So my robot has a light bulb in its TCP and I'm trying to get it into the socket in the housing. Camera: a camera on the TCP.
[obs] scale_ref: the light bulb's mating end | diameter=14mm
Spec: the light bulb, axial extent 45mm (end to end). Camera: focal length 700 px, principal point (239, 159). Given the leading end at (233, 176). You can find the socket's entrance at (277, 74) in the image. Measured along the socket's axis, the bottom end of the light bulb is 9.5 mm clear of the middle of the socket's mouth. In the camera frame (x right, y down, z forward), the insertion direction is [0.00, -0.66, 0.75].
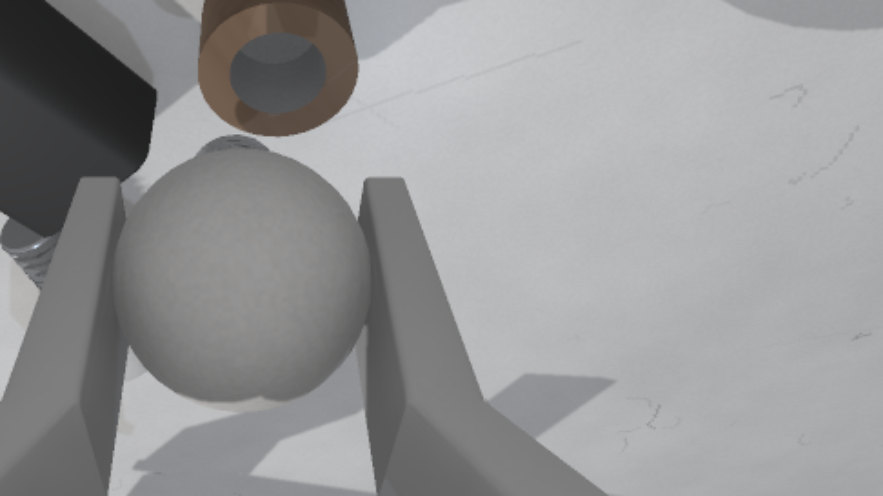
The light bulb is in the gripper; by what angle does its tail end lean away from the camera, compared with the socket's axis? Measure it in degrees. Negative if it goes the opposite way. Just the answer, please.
-21.9

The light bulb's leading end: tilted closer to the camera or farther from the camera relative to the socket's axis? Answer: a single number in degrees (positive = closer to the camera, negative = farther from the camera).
-21.9

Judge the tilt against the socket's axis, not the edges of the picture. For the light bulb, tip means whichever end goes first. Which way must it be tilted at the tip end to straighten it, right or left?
right

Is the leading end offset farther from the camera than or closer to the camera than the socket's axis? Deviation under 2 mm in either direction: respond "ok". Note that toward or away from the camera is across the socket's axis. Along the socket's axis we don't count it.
farther

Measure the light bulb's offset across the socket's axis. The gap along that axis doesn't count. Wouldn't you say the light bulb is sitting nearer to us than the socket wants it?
No

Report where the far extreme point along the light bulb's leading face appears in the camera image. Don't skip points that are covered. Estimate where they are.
(236, 217)

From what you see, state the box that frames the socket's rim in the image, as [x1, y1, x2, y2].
[229, 32, 326, 113]

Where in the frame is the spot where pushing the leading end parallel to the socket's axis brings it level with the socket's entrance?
(234, 136)

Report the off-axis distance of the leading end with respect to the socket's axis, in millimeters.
13.7 mm
